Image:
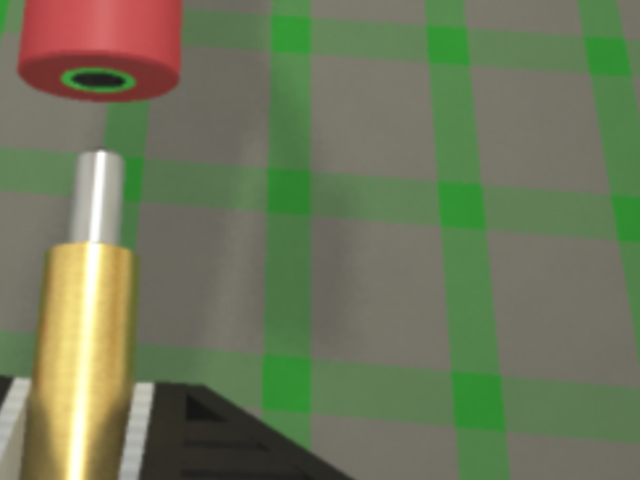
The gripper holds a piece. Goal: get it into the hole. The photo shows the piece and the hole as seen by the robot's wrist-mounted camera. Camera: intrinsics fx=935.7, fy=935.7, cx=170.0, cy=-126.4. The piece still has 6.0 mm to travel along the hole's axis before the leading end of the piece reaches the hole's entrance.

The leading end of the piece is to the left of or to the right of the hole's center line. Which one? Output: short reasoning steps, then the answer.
Tip at [100, 153], hole at [98, 80]
Gap along the axis ≈ 6.0 mm
Pushed straight in, it lands at [104, 100]
Its miss has a component of 7.8 px to the right
Scale that way ≈ 9.1 px/mm
Offset = 7.8 / 9.1 = 0.9 mm
So: right
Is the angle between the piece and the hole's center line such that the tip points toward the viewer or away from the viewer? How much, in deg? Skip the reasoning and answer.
8° away
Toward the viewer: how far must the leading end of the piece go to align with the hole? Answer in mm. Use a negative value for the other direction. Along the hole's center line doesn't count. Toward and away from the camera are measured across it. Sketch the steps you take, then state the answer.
Tip at [100, 153], hole at [98, 80]
Gap along the axis ≈ 6.0 mm
Pushed straight in, it lands at [104, 100]
Its miss has a component of 20.1 px away from the viewer
Scale that way ≈ 2.66 px/mm
Offset = 20.1 / 2.66 = 7.6 mm
So: 7.6
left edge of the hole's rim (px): [70, 78]
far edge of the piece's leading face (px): [100, 160]
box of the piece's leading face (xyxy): [83, 147, 118, 160]
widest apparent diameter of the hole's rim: 55 px
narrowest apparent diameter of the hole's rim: 17 px
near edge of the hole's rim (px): [98, 71]
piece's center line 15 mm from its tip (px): [89, 298]
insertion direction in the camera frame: [0.04, -0.87, 0.50]
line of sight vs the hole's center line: 73°
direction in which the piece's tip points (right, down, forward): [0.03, -0.79, 0.61]
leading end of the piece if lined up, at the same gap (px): [94, 136]
